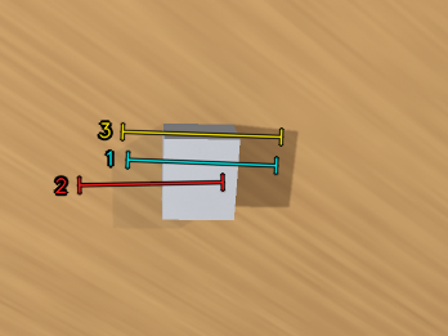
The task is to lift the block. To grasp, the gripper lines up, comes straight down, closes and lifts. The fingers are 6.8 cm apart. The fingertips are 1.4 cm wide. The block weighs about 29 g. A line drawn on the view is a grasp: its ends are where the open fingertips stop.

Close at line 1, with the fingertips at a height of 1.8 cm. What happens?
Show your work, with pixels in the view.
Open fingertips: (127, 159) and (276, 165)
Way in: clear.
The fingers overlap it by 0.7 cm from their tips.
Width at the pads: 3.2 cm
Once gripped, the pads press on it head-on.
Weight: about 29 g
Center of mass: (198, 171), 0.6 cm horizontally from the middle of where it's gripped
The pads can hold that.
Answer: It's held firmly, and lifts cleanly.
